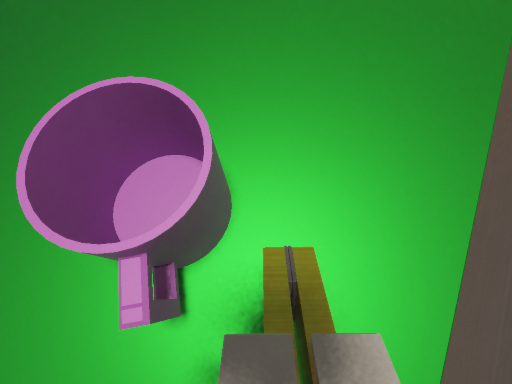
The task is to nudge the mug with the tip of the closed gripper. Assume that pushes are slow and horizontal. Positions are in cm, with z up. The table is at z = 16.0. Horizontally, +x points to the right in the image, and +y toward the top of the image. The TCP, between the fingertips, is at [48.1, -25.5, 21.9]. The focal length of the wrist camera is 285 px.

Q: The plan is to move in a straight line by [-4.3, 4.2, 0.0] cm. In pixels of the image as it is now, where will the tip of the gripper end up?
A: [195, 175]

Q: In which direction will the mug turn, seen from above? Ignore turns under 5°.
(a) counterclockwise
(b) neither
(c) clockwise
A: a
